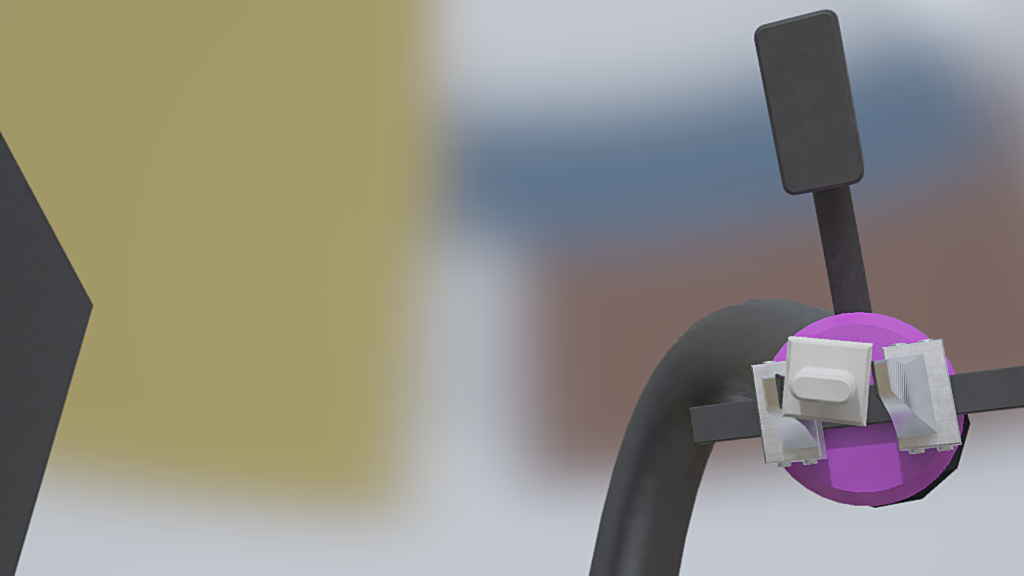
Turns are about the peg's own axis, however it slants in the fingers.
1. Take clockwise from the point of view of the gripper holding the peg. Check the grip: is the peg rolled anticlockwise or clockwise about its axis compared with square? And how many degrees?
14° anticlockwise
